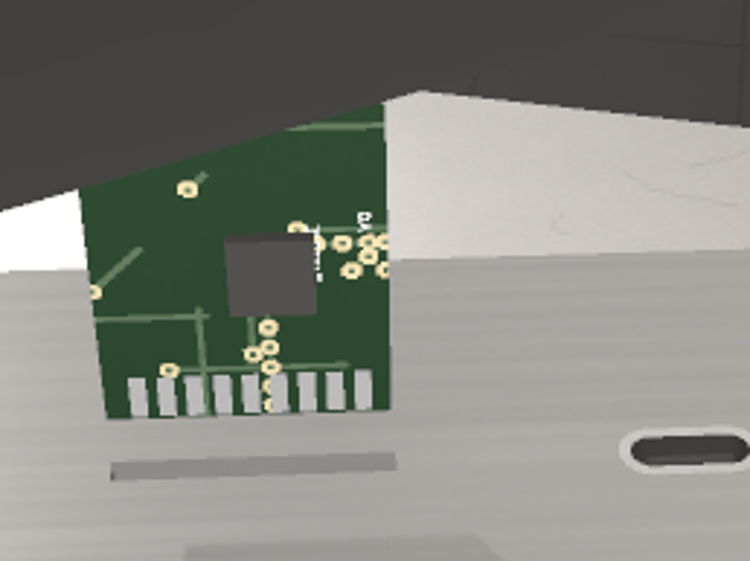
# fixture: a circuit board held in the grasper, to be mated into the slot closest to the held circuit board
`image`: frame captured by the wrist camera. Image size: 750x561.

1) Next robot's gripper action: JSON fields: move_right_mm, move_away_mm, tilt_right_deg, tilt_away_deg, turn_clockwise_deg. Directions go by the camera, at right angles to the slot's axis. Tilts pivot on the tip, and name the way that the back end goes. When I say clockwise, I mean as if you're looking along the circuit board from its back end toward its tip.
{"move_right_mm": 0.0, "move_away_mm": -0.2, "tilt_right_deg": 0, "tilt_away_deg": 0, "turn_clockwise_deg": 0}
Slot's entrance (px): [254, 466]
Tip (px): [250, 409]
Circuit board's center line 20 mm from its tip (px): [234, 182]
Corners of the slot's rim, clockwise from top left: [112, 461], [395, 451], [396, 470], [109, 481]
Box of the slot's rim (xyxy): [109, 451, 396, 481]
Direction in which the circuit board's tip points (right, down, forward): [-0.02, 0.84, 0.54]
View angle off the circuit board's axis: 49°

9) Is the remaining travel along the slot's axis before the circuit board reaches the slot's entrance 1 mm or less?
No
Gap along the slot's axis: 5.3 mm
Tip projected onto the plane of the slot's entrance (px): [254, 464]
